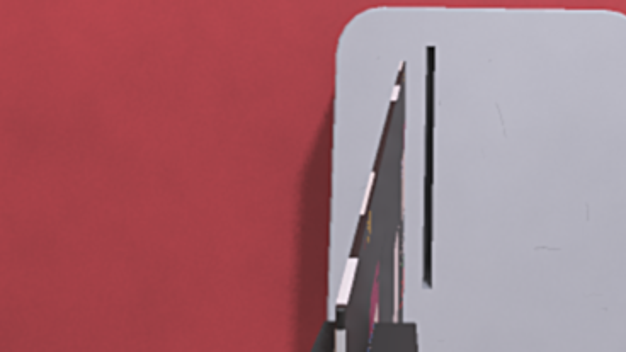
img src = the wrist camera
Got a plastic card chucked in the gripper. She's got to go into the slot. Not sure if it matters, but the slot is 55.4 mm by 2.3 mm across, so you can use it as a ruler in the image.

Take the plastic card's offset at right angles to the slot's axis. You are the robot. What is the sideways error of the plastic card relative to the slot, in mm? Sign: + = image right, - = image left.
-3 mm

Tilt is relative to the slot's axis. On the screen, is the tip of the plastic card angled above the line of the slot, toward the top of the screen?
Yes
